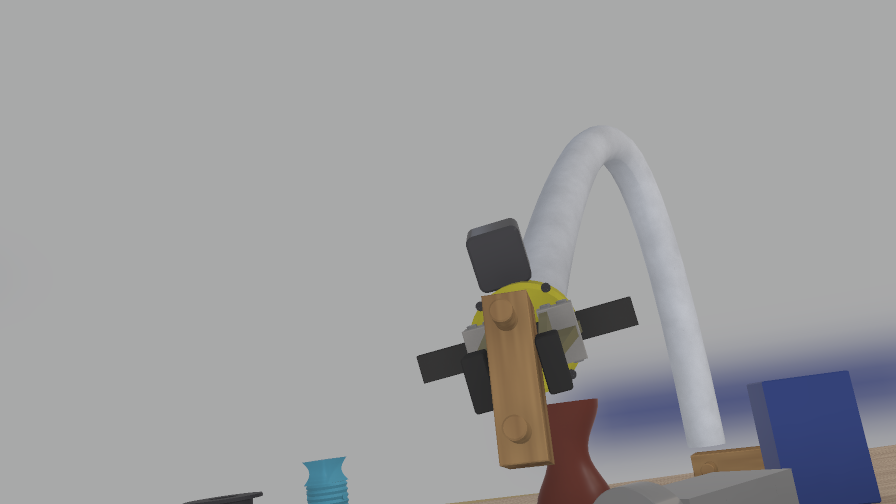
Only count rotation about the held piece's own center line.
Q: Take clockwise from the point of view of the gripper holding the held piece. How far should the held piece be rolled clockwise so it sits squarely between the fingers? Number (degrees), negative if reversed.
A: 8
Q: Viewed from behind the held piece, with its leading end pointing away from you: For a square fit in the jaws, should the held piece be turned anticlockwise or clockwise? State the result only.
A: clockwise
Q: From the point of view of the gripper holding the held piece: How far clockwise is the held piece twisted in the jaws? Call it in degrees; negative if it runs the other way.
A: -8
